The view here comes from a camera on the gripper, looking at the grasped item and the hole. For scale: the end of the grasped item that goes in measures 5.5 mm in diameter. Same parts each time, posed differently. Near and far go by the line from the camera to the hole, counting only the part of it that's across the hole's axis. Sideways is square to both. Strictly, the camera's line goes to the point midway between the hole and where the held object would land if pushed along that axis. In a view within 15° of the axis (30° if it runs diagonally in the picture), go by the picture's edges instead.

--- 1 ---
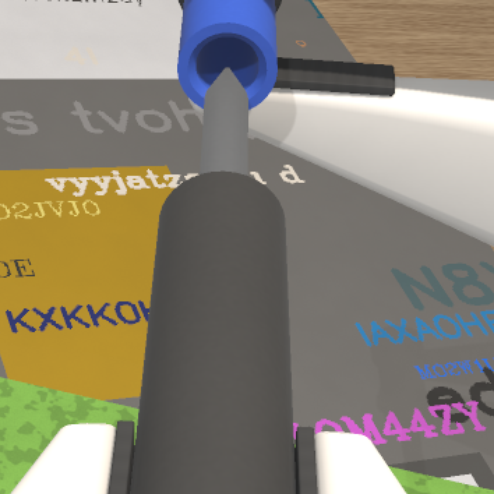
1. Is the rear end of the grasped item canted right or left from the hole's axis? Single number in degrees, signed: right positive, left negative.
0

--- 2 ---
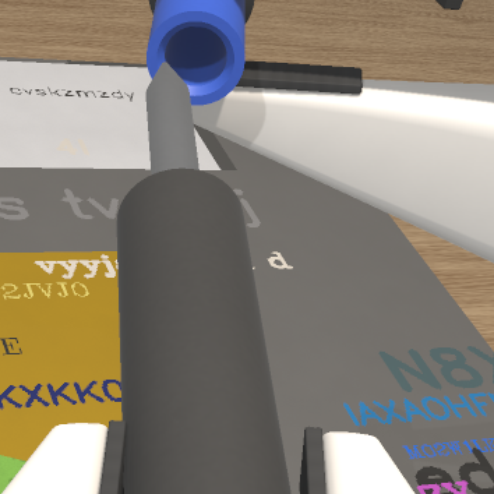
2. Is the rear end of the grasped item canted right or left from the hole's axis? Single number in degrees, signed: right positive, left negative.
6

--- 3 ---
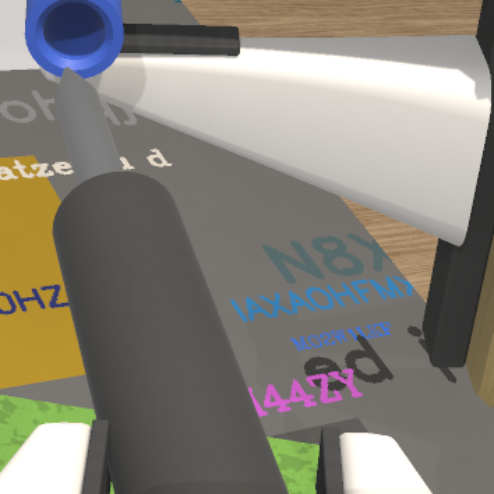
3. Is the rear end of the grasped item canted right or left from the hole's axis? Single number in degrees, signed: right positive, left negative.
8

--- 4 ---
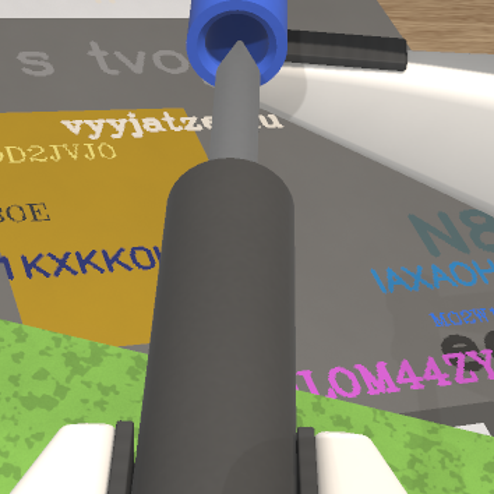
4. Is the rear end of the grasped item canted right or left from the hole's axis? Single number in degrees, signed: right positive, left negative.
0

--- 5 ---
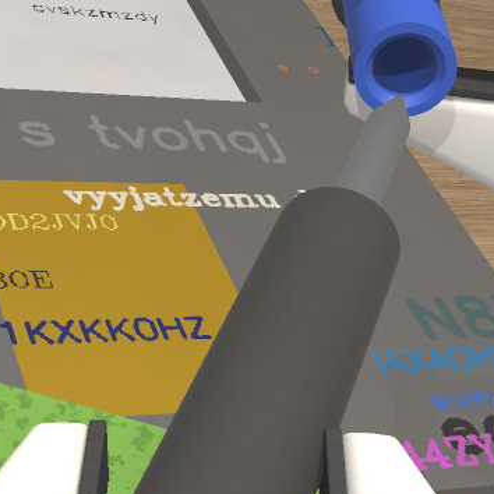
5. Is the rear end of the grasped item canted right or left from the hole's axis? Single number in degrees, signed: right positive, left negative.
-15

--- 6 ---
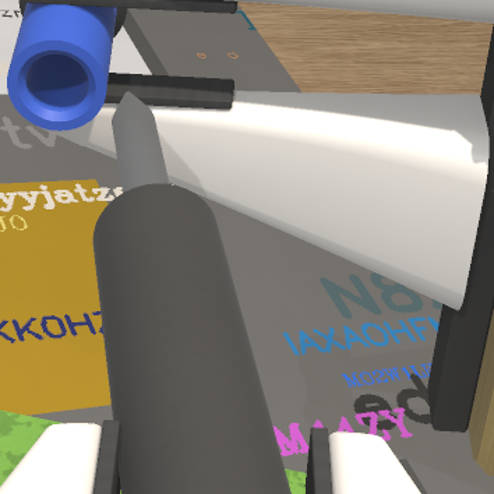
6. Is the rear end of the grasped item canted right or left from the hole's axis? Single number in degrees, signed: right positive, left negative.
7

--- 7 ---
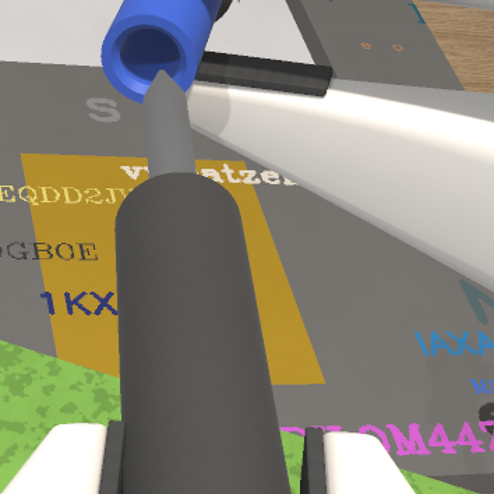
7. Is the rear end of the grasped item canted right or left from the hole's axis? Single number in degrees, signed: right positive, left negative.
12

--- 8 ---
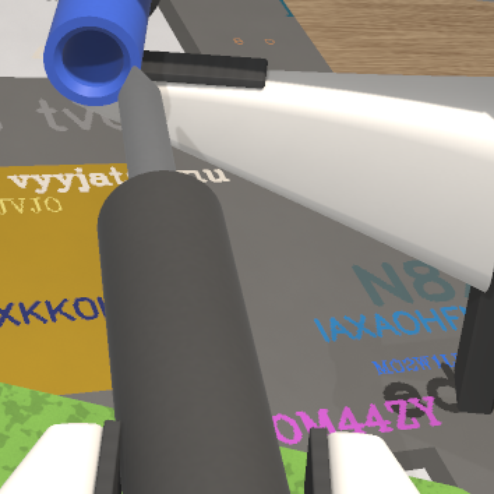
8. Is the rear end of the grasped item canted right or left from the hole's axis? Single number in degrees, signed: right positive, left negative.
8
